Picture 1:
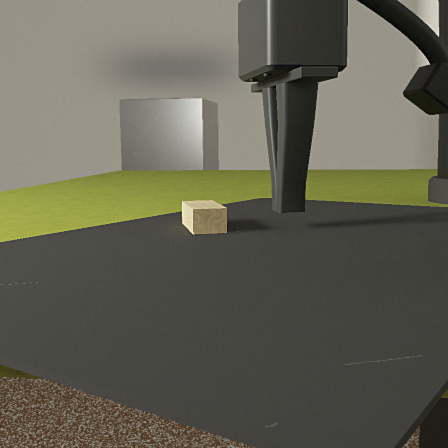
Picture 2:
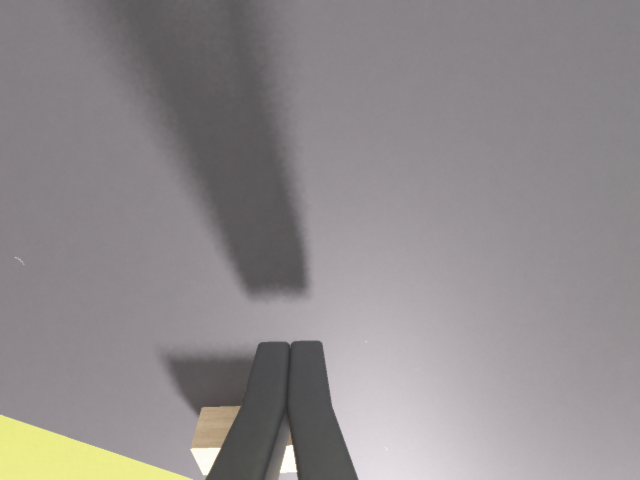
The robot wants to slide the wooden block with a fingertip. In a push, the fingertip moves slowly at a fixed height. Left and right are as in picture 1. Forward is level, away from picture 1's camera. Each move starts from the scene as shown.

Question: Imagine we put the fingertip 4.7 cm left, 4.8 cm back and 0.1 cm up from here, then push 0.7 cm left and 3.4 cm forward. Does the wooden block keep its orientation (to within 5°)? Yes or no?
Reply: Yes

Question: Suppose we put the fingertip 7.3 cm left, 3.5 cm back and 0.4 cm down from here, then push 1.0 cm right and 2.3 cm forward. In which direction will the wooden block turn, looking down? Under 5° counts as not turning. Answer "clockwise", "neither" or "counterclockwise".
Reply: counterclockwise

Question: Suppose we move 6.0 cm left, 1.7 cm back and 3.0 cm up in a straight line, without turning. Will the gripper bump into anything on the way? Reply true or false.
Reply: false

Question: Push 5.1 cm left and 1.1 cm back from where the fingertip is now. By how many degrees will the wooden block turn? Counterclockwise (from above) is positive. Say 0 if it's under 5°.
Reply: -32

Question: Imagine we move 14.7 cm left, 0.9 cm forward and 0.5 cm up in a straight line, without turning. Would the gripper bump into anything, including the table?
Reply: Yes.

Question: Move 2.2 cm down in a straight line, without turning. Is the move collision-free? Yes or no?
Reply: No

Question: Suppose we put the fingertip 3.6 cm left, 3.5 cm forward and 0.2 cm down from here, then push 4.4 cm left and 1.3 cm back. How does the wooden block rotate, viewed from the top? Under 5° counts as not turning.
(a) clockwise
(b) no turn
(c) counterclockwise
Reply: c
